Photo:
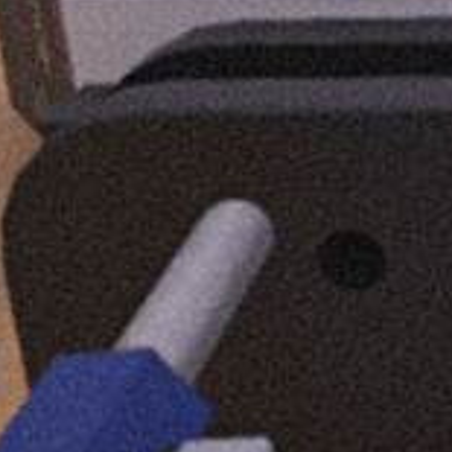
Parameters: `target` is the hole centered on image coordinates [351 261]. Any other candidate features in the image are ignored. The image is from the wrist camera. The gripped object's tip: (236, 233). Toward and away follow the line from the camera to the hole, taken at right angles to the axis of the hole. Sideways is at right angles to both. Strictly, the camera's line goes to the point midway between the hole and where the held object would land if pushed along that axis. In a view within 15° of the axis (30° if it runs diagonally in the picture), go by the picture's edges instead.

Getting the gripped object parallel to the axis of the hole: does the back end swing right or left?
left

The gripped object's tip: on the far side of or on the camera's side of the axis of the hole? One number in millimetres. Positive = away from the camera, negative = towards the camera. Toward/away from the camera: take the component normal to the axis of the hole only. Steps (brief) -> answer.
Leading end at (236, 233), hole at (351, 261)
Gap along the axis ≈ 11.4 mm
Pushed straight in, it lands at (291, 170)
Its miss has a component of 39.2 px towards the camera
Scale that way ≈ 10.8 px/mm
Offset = 39.2 / 10.8 = 3.6 mm
=> -3.6

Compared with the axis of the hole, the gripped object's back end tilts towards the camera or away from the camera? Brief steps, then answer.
Leading end at (236, 233)
30 mm back along its center line: (108, 438)
If it were straight, that would be at (46, 447)
The difference has a component of 38.9 px towards the camera
At about 13.56 px/mm, that's 38.9 / 13.56 = 2.9 mm
Its back end leans asin(2.9 / 30) = 6° that way, so its leading end points away from the camera
=> towards
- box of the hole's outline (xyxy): [317, 229, 386, 291]
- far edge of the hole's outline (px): (332, 284)
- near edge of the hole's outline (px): (371, 237)
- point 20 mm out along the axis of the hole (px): (258, 385)
